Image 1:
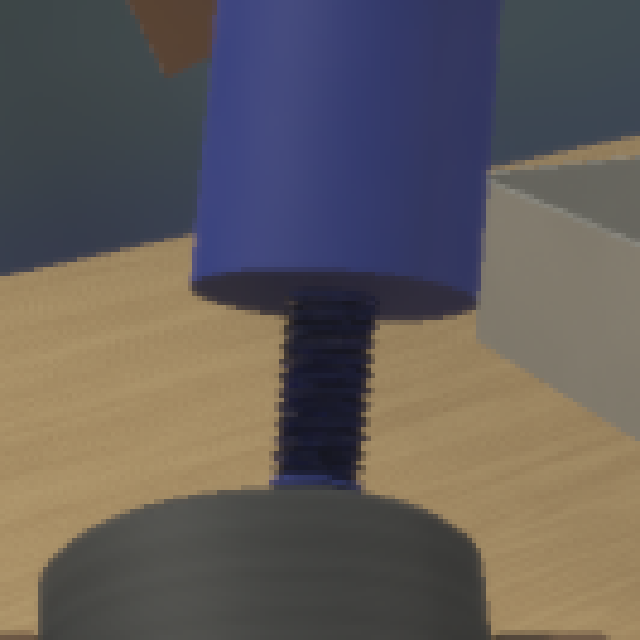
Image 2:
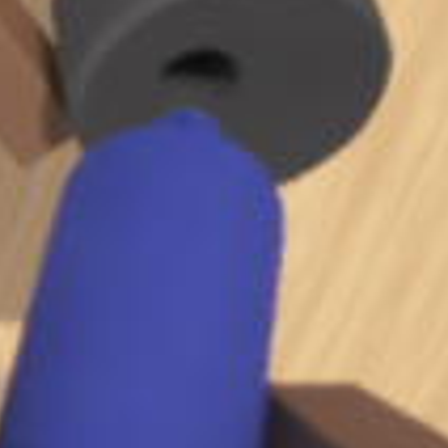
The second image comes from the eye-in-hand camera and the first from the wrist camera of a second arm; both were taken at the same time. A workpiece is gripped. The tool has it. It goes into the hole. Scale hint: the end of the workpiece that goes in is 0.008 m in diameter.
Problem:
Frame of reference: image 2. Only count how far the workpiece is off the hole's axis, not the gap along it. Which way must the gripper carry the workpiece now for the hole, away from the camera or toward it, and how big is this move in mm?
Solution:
Toward the camera, 3 mm.
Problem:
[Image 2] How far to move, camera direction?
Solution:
3 mm toward the camera.
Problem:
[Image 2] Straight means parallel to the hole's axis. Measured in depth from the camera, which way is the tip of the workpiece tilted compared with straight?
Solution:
Away from the camera
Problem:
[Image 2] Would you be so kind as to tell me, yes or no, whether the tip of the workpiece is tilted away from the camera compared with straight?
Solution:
Yes
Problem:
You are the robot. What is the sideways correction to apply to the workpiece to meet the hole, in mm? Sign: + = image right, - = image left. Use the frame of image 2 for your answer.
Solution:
+3 mm
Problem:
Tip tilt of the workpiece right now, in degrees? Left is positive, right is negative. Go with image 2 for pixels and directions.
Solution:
-13°
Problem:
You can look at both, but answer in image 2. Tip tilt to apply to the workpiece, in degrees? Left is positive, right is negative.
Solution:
+13°
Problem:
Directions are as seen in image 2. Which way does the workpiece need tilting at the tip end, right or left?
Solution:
Left
